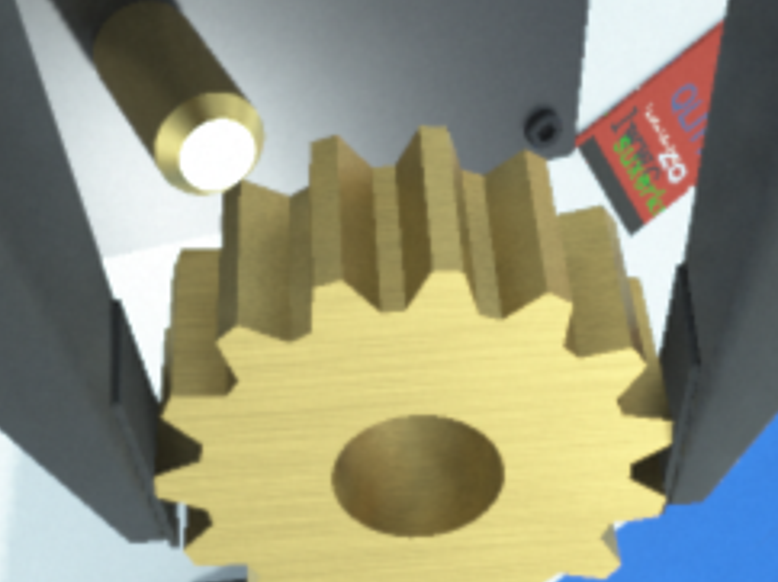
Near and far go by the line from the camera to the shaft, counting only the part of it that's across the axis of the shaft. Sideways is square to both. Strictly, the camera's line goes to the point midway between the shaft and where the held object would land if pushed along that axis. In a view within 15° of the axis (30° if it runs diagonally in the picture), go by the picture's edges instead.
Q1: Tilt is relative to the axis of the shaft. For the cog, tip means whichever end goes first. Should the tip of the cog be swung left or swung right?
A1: It should be swung left.
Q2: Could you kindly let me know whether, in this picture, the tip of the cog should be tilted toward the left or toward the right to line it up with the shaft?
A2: The tip should be tilted toward the left.
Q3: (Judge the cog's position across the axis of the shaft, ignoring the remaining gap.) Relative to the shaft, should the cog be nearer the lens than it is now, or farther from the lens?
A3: Farther
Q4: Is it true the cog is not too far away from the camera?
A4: Yes
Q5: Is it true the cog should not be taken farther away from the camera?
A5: No
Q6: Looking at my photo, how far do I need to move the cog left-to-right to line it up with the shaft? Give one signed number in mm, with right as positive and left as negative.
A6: -4.8 mm
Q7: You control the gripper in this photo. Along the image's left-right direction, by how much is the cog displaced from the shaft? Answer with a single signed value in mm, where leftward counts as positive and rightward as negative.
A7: -4.8 mm
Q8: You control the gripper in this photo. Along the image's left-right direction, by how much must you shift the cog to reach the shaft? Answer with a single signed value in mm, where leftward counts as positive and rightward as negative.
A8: +4.8 mm
